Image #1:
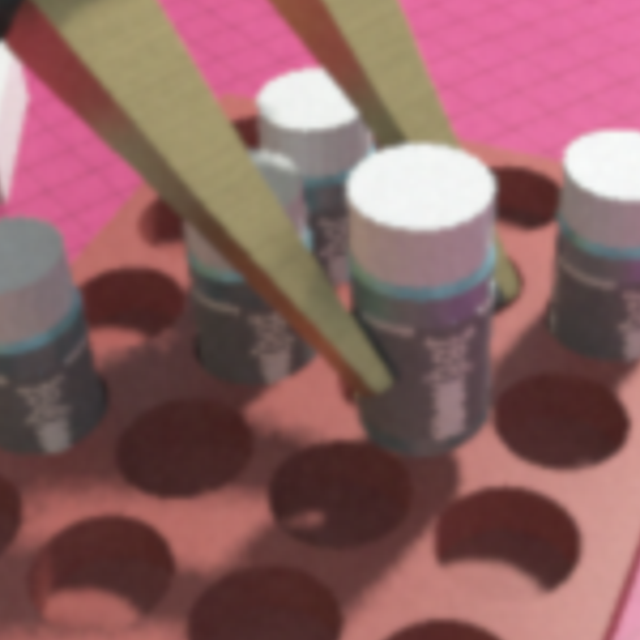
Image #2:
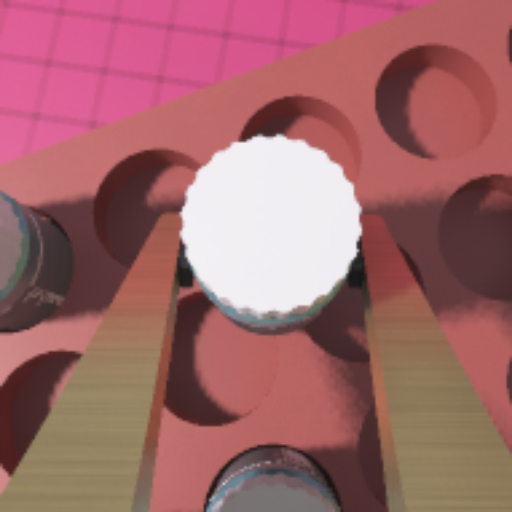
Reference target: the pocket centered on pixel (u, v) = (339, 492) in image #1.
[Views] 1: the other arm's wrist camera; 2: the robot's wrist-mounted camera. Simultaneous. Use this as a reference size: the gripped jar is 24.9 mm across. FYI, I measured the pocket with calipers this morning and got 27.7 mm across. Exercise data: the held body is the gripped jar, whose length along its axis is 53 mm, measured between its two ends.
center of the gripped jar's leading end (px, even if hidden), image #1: x=422, y=415
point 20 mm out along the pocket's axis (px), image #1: x=334, y=417
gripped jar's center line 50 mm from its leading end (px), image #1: x=420, y=200
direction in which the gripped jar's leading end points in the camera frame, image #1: [0.00, 0.65, 0.76]
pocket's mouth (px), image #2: x=359, y=295
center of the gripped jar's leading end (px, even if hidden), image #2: x=270, y=272
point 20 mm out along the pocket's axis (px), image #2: x=372, y=284
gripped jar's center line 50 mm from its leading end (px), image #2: x=271, y=225
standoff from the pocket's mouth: 9 mm
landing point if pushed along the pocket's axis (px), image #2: x=270, y=278
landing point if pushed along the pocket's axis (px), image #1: x=422, y=448
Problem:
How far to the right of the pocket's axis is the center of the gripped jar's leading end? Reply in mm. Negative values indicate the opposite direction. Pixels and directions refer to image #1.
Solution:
16
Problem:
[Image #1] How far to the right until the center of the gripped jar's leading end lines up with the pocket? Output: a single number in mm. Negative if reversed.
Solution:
-16
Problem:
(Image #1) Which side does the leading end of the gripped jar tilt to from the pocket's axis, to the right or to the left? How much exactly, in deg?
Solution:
0.0°
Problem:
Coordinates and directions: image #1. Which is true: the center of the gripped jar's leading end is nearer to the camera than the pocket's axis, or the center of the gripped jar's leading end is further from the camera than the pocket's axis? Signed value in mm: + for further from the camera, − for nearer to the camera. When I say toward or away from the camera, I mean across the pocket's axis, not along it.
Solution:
11
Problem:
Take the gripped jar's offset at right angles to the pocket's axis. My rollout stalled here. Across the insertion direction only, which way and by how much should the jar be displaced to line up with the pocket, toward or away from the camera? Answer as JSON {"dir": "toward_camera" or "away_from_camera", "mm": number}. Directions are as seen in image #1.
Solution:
{"dir": "toward_camera", "mm": 11}
